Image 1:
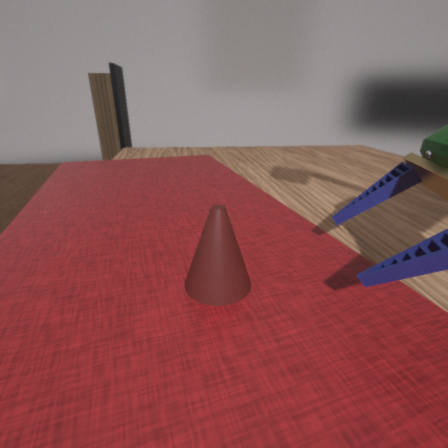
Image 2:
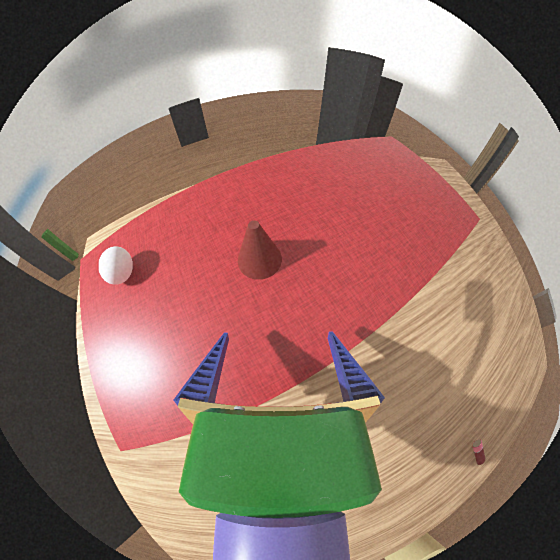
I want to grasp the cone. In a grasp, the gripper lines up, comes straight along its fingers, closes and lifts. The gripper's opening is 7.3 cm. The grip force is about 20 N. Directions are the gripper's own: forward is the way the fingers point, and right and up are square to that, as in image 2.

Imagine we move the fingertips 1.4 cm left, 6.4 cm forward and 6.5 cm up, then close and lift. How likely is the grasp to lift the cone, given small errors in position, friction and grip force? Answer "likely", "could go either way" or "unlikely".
likely
